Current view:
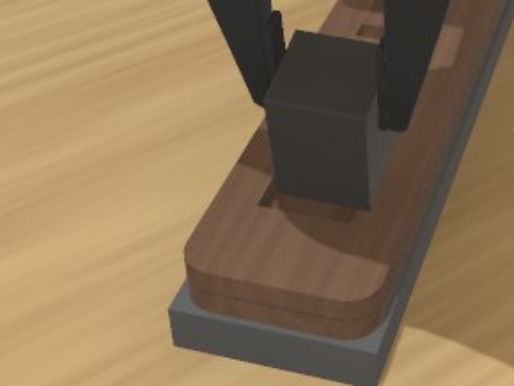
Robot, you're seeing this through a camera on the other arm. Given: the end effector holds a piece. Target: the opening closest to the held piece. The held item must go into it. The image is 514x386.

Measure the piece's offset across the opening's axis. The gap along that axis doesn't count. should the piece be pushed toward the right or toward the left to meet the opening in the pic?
toward the left

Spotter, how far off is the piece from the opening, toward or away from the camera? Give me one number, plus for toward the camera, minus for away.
+1.7 mm

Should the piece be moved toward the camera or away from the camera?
away from the camera

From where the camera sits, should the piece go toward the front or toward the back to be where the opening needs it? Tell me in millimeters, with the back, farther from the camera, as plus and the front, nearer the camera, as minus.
+1.7 mm

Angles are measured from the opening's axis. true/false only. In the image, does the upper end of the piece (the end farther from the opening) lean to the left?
true

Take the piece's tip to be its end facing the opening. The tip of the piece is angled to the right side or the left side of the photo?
It is angled to the right side.

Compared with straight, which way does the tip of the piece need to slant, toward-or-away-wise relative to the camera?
Toward the camera

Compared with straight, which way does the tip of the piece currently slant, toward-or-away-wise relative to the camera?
Away from the camera

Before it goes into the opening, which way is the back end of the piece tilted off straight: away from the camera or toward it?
The back end is tilted 13.0° toward the camera.
